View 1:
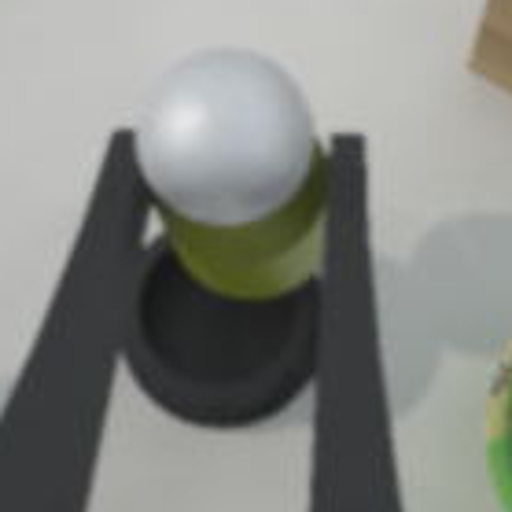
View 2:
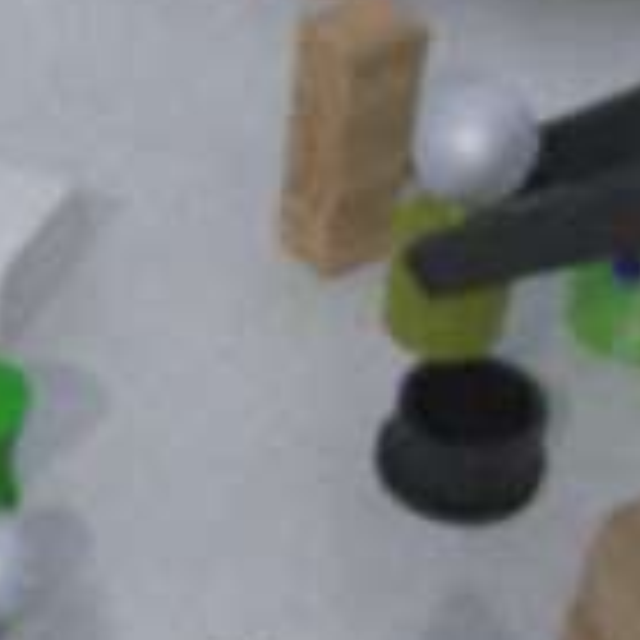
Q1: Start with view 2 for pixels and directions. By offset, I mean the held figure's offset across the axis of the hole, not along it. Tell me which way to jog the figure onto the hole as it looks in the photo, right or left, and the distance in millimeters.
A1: Right, 8.0 millimeters

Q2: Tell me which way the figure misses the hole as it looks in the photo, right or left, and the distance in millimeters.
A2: Left, 8.0 millimeters

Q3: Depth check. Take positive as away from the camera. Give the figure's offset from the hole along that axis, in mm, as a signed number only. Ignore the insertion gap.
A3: +6.6

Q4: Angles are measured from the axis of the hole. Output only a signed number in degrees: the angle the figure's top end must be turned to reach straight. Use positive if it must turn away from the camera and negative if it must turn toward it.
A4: 2
